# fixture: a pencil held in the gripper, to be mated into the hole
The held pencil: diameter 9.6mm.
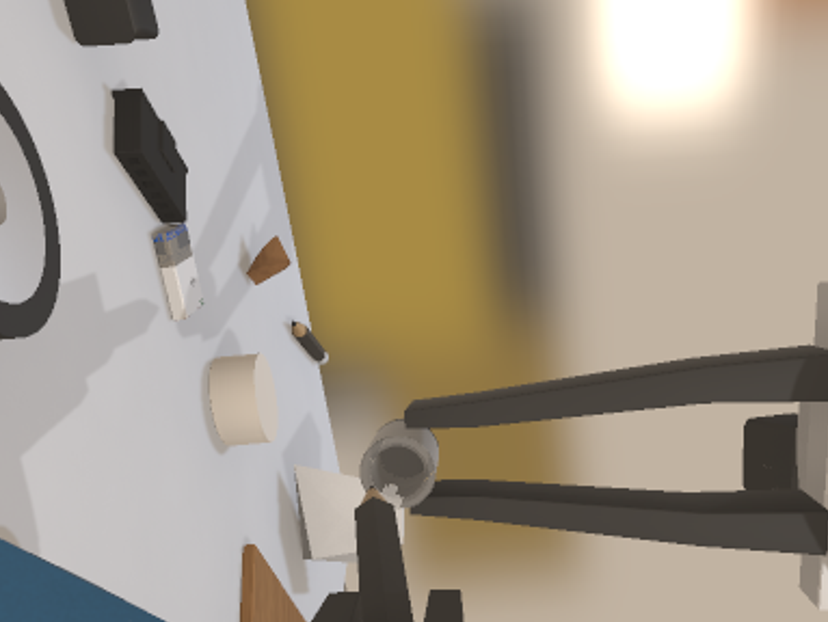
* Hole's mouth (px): [397, 473]
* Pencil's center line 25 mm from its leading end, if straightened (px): [358, 516]
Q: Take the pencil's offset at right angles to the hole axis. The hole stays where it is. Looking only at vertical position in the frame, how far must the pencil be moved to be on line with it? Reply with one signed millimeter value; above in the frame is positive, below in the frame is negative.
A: -2 mm
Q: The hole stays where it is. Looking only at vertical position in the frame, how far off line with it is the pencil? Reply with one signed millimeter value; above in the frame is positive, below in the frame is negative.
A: +2 mm
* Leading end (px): [371, 487]
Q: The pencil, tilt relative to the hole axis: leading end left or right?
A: Left
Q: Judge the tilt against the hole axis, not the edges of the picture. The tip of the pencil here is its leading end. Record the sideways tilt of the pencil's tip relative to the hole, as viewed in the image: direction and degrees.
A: Left, 8°
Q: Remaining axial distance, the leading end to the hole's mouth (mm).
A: Unclear when looking along the axis: probably 10 to 34 mm. A side view would settle it.
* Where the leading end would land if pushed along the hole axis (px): [380, 467]
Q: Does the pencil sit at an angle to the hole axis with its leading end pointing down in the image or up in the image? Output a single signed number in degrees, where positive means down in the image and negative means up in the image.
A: -8
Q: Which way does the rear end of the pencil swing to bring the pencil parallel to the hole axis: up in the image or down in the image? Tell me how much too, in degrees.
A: 8° up
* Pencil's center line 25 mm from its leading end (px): [376, 531]
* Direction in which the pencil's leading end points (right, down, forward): [-0.21, -0.37, 0.90]
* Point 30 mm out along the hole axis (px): [386, 503]
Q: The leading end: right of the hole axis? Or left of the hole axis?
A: Left
